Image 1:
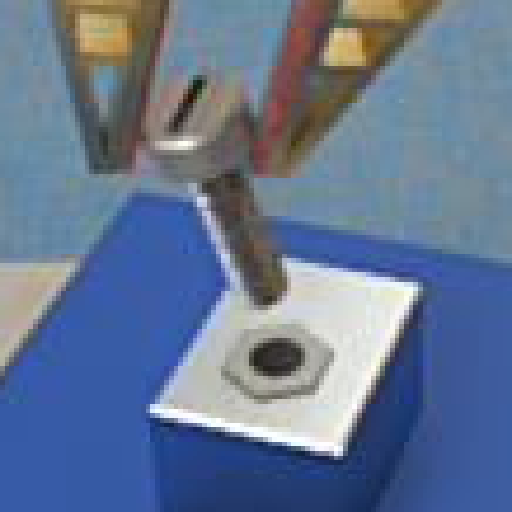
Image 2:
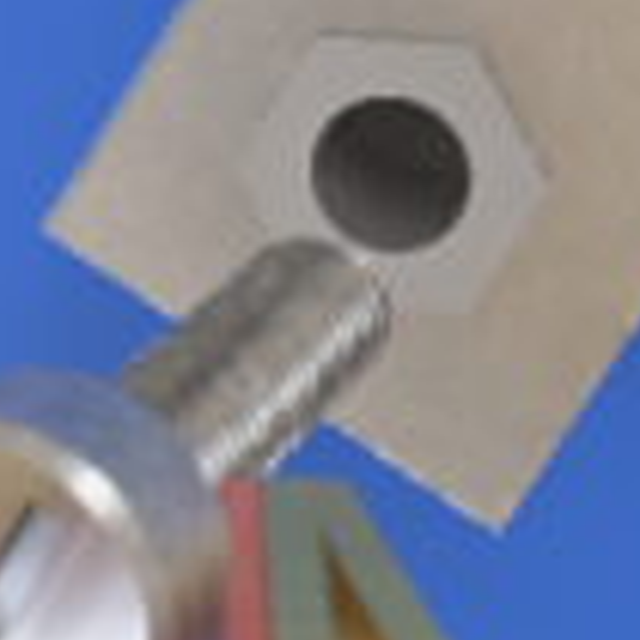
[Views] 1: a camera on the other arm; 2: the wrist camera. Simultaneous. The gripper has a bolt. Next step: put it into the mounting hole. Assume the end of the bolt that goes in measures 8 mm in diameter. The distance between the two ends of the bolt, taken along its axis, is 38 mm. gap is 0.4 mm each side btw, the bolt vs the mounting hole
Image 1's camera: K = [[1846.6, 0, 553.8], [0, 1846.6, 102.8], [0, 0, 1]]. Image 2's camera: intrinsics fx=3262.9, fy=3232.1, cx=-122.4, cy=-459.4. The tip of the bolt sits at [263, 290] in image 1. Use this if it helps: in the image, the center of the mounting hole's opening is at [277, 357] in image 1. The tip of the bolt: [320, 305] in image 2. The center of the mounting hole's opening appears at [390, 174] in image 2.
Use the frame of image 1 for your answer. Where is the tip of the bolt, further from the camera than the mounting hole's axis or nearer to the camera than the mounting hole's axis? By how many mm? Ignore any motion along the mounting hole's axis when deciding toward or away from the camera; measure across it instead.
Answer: nearer, 3.4 mm

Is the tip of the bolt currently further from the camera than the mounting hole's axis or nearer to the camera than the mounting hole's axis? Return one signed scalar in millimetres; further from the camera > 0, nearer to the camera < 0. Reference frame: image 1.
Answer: -3.4

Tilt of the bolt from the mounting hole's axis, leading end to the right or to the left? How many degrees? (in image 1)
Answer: right, 13 degrees

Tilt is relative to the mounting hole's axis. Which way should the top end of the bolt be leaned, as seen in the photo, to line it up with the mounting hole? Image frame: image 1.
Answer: Right

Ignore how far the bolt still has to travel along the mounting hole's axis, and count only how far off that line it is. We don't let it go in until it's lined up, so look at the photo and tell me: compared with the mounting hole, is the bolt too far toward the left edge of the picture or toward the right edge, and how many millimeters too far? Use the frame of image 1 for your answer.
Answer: Toward the left edge, 1.5 mm

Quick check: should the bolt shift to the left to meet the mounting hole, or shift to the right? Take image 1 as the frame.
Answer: It should shift to the right.

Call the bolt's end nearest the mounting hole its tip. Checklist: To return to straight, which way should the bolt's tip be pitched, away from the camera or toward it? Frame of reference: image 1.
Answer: The tip should be pitched 7° toward the camera.

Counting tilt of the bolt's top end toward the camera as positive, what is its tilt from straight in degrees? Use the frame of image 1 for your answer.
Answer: 7°

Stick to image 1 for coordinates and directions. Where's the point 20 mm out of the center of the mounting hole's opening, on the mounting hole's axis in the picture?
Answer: [271, 254]

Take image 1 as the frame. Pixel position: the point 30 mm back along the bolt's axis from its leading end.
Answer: [203, 144]

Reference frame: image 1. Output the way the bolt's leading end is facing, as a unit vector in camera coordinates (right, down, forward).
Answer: [0.16, 0.72, 0.68]

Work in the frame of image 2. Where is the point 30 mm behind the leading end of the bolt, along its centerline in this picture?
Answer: [69, 536]

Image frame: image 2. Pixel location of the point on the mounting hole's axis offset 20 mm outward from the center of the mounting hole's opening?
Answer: [352, 263]

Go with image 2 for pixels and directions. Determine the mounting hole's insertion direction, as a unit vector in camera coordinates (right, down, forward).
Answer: [0.24, -0.03, 0.97]

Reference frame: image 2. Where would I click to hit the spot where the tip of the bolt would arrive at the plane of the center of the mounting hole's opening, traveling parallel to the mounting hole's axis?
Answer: [353, 230]

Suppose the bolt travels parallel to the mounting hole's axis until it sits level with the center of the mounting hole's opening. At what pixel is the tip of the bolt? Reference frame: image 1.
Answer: [267, 373]
